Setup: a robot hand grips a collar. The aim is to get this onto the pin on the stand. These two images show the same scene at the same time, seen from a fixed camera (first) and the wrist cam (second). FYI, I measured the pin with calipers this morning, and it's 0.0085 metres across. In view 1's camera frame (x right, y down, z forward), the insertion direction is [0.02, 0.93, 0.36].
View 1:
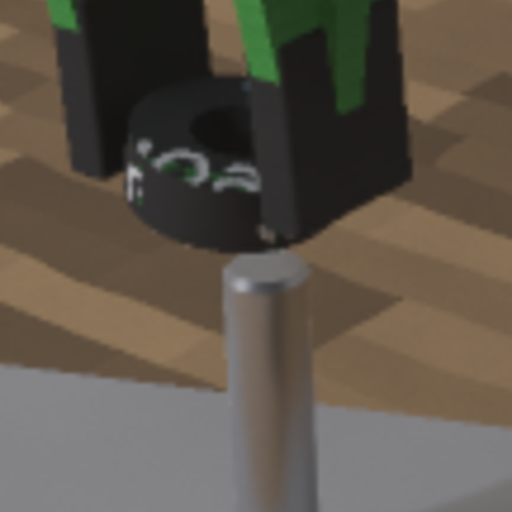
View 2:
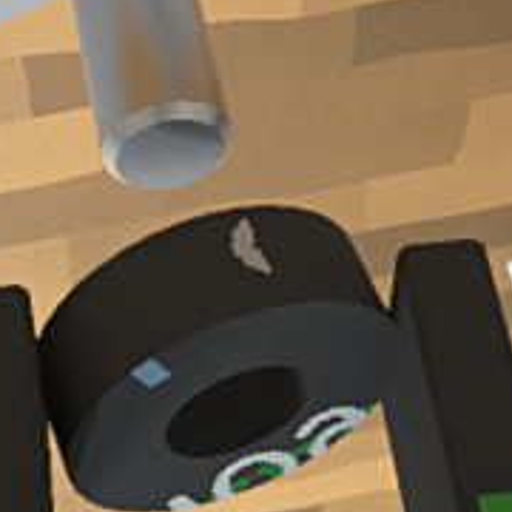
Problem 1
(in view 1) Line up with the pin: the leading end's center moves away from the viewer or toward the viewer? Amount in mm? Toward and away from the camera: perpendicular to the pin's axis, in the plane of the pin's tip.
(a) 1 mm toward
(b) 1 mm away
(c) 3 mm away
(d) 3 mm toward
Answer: c

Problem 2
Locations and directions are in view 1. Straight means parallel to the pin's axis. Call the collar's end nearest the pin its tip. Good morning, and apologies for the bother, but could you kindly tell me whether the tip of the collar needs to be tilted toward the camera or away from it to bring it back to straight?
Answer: Toward

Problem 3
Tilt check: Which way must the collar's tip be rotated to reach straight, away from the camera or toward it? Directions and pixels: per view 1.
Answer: The tip must be rotated 6° toward the camera.

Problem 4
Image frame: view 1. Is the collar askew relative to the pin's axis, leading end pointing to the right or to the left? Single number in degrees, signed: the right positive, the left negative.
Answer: -7

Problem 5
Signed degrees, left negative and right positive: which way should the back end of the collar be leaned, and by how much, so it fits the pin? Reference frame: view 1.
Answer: -7°
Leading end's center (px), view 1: [232, 194]
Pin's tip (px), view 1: [265, 265]
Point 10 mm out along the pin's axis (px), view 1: [261, 171]
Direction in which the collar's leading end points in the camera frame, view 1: [-0.11, 0.89, 0.44]
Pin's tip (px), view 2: [170, 155]
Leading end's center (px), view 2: [196, 313]
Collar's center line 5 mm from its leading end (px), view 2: [225, 383]
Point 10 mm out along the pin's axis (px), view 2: [201, 291]
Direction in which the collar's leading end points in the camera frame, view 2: [-0.34, -0.68, 0.65]
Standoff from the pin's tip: 9 mm
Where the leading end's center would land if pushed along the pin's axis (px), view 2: [169, 192]
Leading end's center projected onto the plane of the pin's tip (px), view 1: [236, 279]

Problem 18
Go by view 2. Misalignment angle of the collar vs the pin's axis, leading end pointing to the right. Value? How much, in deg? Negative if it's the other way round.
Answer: -9
